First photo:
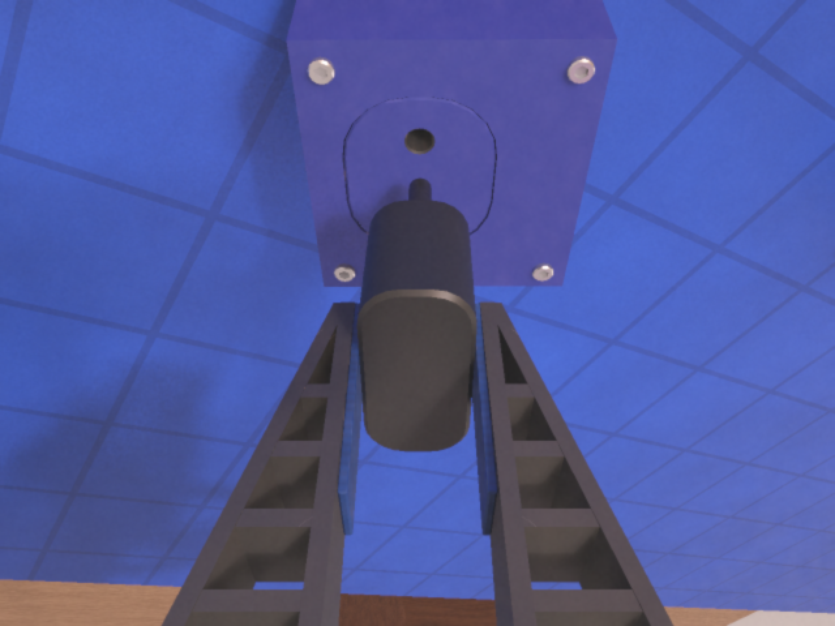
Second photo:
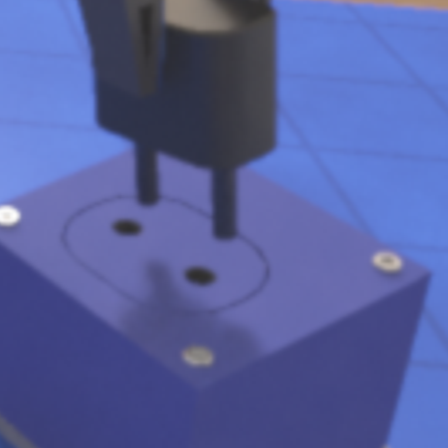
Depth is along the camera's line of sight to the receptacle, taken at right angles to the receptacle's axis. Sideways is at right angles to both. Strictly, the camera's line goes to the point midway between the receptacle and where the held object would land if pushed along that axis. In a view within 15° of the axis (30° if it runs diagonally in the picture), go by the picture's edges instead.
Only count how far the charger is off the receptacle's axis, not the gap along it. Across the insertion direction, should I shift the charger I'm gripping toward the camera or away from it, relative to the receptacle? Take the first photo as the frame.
I should shift it toward the camera.
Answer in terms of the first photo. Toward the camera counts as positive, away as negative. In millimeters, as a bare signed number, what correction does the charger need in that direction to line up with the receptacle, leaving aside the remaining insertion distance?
4.3
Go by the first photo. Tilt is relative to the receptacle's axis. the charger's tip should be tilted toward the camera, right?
yes
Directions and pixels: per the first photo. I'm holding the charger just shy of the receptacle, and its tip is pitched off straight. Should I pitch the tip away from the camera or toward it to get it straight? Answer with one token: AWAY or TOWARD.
TOWARD
